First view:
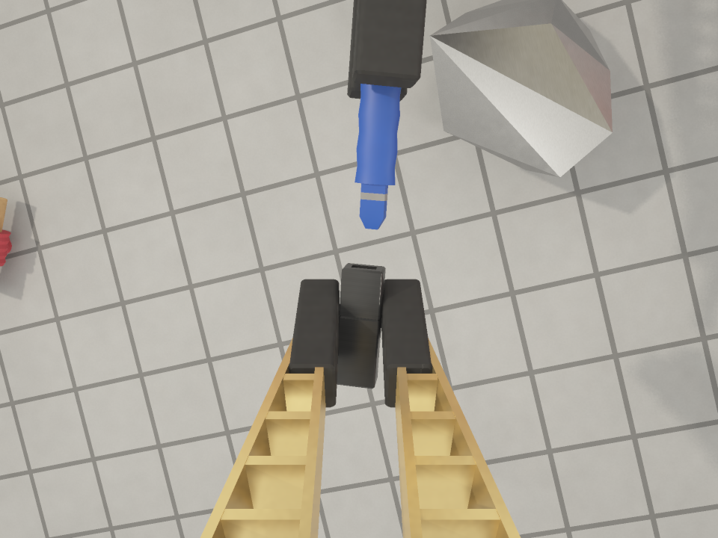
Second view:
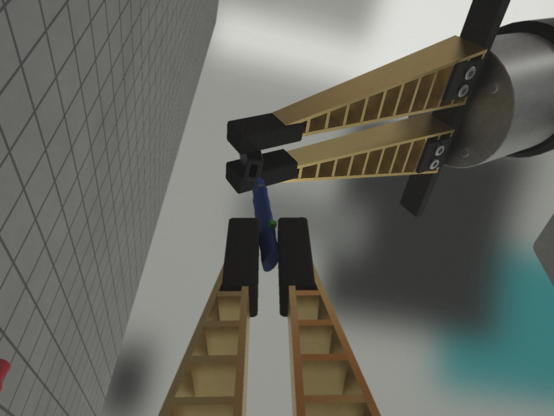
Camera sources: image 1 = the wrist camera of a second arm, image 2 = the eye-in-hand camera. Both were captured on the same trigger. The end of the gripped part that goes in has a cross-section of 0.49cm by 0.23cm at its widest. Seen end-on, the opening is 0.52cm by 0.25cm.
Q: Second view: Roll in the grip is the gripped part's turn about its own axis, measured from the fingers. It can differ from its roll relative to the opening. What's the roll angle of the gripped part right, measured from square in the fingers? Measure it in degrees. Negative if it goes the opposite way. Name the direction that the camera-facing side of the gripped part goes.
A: 21
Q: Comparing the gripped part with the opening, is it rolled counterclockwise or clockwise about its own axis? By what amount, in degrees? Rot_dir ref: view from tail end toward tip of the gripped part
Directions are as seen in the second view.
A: clockwise, 8°
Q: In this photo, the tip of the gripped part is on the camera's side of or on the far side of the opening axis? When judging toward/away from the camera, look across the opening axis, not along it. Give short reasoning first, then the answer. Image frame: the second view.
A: The second view: tip at (257, 180), opening at (253, 170)
The first view: tip at (372, 228), opening at (364, 267)
Let g be the gap along the axis, d the offset away from the second view's camera, and s the offset to the right in the second view
s ≈ 0.7 mm
In the second view it looks 3.6 mm out along the axis: 0.53 g + 0.85 d = 3.6
In the first view it looks 7.8 mm out along the axis: 0.98 g - 0.05 d - 0.21 s = 7.8
Solving: g = 8.1 mm, d = -0.8 mm
So: camera's side
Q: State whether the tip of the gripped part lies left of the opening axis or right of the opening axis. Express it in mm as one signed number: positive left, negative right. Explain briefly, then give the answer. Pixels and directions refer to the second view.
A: Tip at (257, 180), opening at (253, 170)
Gap along the axis ≈ 8.1 mm
Pushed straight in, it lands at (255, 168)
Its miss has a component of 2.1 px right
Scale that way ≈ 2.84 px/mm
Offset = 2.1 / 2.84 = 0.7 mm
So: -0.7
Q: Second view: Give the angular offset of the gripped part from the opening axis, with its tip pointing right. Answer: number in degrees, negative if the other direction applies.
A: 1
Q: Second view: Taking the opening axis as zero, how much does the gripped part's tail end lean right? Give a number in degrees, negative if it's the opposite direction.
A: -1
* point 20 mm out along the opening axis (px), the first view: (370, 169)
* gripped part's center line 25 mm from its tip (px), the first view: (379, 100)
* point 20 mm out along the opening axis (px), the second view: (259, 204)
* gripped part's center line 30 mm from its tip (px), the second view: (267, 239)
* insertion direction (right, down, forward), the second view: [-0.15, -0.59, 0.80]
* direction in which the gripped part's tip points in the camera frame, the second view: [-0.13, -0.59, 0.80]
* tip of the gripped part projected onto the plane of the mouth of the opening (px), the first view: (369, 268)
